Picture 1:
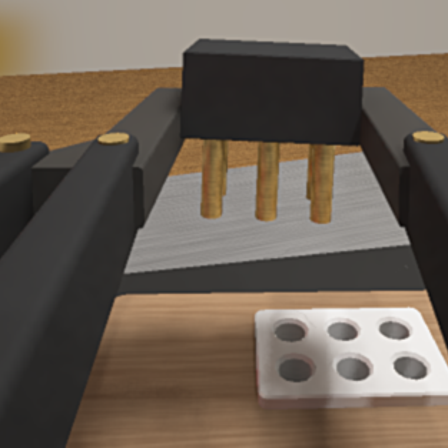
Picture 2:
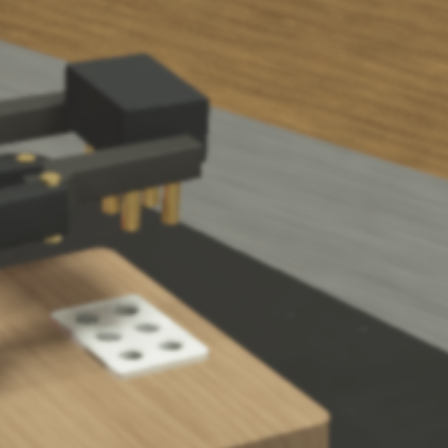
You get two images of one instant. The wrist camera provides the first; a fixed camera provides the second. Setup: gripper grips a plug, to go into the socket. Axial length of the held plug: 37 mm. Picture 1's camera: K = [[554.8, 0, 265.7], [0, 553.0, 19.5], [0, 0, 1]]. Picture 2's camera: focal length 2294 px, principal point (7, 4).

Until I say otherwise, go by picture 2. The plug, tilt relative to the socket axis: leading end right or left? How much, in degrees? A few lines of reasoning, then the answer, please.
Leading end at (130, 206)
30 mm back along its center line: (135, 103)
If it were straight, that would be at (132, 103)
The difference has a component of 3.2 px right
At about 3.72 px/mm, that's 3.2 / 3.72 = 0.9 mm
Its top leans asin(0.9 / 30) = 2° that way, so its leading end points left
So: Left, 2°

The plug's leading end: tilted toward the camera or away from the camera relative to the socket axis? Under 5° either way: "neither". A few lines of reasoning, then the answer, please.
If it were straight, the plug would be seen about 67° from end-on
It's seen about 66° from end-on
Its top leans 67 - 66 = 1° toward the camera, so its leading end points away from the camera
So: neither

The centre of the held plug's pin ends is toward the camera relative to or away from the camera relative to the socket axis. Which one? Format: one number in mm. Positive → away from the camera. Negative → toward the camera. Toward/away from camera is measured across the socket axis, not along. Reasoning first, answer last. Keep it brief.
Picture 2: leading end at (130, 206), socket at (127, 331)
Picture 1: leading end at (265, 205), socket at (347, 346)
Let g be the gap along the axis, d the offset away from picture 2's camera, and s the offset to the right in picture 2
s ≈ 0.2 mm
In picture 2 it looks 33.6 mm out along the axis: 0.9 g + 0.44 d = 33.6
In picture 1 it looks -19.5 mm across the axis (right is positive): -0.95 d + 0.3 s = -19.5
Solving: g = 27.3 mm, d = 20.6 mm
So: 20.6
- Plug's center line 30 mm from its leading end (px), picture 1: (271, 77)
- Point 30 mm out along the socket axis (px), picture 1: (351, 214)
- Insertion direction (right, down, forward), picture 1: [-0.02, 1.00, 0.09]
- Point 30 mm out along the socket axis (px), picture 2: (129, 227)
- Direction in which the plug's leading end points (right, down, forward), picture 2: [-0.03, 0.95, 0.32]
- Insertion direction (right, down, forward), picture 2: [0.00, 0.95, 0.31]
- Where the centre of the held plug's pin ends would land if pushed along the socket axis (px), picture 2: (129, 298)
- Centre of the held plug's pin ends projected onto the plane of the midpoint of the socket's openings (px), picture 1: (264, 317)

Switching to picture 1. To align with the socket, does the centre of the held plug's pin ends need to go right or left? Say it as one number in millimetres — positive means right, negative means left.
18.9
